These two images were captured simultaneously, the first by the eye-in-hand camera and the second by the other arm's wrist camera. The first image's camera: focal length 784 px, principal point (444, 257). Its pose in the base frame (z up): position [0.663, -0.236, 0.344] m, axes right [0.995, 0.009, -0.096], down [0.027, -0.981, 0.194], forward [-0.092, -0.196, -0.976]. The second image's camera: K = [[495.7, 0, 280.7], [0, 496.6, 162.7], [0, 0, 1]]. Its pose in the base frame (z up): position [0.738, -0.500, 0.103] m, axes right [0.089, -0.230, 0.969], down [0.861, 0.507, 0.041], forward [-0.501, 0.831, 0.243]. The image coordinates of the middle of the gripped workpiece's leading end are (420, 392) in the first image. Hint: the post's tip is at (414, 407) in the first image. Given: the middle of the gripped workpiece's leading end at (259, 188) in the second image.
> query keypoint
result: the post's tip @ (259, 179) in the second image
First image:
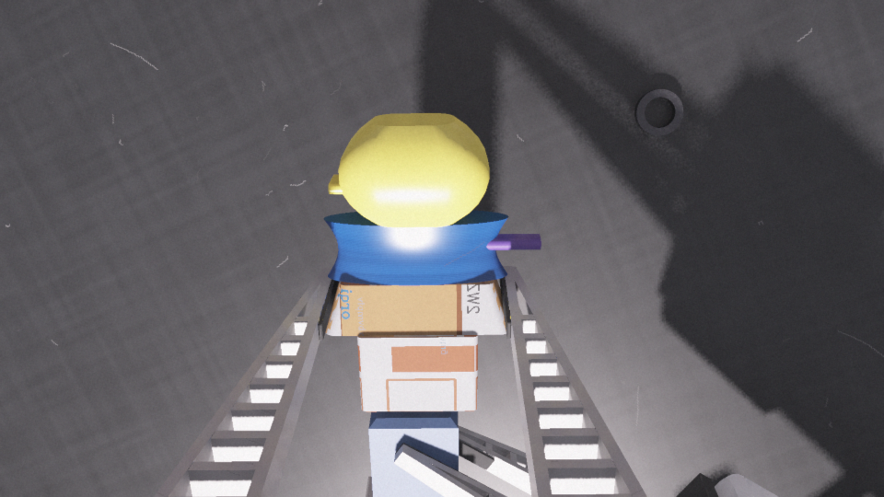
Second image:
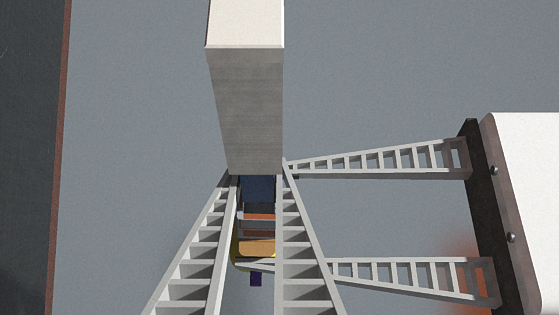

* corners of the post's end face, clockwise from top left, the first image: (379, 398), (450, 398), (450, 417), (376, 418)
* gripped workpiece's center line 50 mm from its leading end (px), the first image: (415, 213)
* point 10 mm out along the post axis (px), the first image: (413, 376)
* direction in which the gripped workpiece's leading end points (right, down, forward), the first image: [0.01, 0.94, 0.35]
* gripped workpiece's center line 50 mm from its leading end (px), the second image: (256, 232)
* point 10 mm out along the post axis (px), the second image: (260, 189)
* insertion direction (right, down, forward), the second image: [0.00, -0.50, -0.86]
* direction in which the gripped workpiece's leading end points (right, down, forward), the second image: [0.07, -0.50, -0.86]
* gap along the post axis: 4.8 mm
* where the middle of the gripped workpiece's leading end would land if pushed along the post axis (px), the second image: (259, 183)
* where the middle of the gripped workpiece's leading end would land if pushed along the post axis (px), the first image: (421, 407)
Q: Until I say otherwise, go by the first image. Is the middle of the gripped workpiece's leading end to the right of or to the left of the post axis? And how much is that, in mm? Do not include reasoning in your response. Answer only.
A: right, 1.9 mm
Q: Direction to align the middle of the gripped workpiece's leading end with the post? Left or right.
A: left
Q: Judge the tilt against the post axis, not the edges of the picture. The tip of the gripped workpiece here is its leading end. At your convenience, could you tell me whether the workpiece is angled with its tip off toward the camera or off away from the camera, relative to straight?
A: Toward
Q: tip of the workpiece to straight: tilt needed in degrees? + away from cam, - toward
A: +4°
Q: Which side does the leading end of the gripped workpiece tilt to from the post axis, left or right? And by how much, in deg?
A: 0 deg
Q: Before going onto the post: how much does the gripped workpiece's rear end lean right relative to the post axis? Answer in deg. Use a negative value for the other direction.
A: 0
